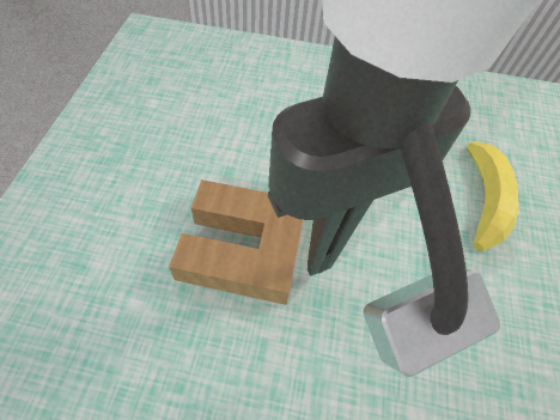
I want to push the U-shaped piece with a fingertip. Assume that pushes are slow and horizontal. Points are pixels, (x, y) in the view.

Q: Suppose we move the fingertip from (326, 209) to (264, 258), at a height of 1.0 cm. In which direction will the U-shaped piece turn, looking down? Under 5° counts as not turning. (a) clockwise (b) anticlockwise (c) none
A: a
